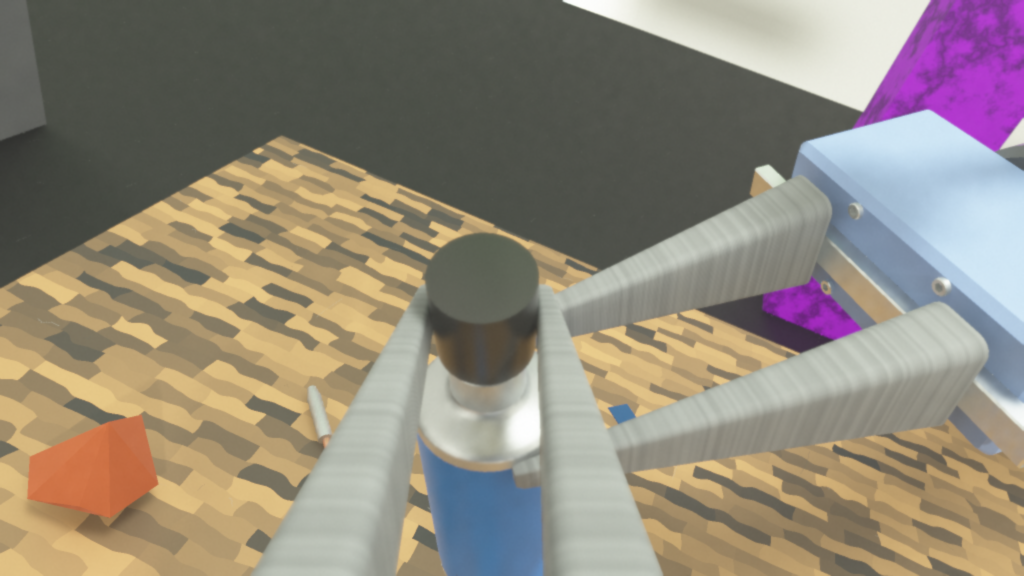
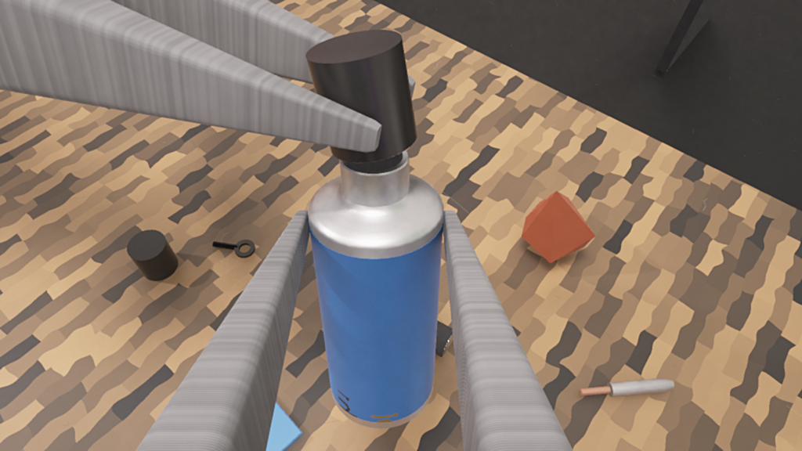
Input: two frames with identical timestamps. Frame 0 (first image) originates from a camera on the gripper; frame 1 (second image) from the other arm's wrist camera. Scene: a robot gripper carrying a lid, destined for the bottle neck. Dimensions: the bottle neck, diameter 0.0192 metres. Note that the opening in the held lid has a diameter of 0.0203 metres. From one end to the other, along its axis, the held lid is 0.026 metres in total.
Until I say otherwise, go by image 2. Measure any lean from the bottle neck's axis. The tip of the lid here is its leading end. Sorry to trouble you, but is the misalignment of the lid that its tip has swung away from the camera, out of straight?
No

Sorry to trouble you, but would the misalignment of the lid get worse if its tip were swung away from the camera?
No

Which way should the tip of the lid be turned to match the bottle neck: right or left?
Left

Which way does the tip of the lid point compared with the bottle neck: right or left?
Right

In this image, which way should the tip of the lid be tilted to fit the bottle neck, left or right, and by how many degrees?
Left, 9 degrees
